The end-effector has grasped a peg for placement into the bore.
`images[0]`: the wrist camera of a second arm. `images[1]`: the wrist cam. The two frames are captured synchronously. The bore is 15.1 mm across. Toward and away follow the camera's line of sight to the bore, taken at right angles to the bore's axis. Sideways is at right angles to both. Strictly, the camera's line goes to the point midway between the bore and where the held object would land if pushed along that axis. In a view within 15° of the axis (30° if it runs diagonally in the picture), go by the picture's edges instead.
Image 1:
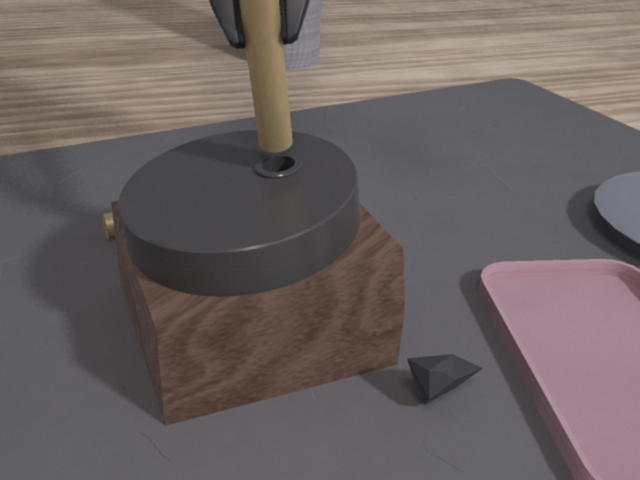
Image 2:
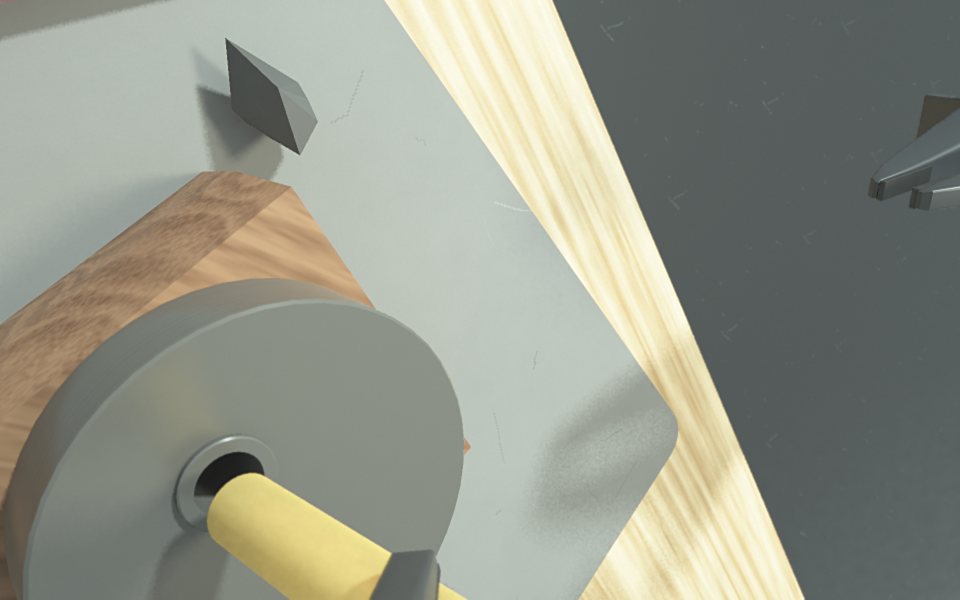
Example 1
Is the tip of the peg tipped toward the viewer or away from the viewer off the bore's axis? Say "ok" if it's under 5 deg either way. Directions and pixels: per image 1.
Away
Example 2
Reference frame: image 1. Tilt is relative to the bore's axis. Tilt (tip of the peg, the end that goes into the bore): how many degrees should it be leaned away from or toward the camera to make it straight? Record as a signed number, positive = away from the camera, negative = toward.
-8°
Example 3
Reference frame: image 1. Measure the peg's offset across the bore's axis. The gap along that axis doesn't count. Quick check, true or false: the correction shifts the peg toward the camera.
True
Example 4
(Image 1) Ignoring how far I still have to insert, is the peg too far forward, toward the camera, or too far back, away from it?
It's too far back.
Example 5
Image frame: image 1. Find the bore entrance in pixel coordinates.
(278, 163)
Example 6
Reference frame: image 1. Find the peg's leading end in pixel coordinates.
(275, 142)
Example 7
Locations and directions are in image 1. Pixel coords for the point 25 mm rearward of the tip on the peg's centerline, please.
(269, 92)
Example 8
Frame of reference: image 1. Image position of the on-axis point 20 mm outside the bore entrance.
(272, 122)
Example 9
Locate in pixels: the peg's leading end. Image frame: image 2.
(242, 509)
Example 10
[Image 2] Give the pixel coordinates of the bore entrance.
(230, 485)
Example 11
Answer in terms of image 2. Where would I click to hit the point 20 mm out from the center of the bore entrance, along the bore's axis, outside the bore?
(271, 530)
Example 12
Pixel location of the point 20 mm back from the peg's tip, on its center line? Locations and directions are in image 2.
(300, 549)
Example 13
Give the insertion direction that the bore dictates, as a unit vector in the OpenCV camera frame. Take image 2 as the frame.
[-0.65, -0.24, 0.72]
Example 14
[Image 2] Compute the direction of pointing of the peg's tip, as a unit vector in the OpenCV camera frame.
[-0.74, -0.17, 0.65]
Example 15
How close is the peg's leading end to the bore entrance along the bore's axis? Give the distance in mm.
9.7 mm
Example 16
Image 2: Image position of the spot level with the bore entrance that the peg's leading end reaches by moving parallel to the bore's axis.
(223, 488)
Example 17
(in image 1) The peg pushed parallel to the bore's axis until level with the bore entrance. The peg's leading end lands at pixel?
(278, 162)
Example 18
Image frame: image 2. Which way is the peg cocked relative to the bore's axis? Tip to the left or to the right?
Left
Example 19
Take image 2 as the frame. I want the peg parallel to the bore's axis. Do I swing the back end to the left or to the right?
Left
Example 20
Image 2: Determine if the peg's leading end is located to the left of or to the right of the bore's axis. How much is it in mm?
1.4 mm left
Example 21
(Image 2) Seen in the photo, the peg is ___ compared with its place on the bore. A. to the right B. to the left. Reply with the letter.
B
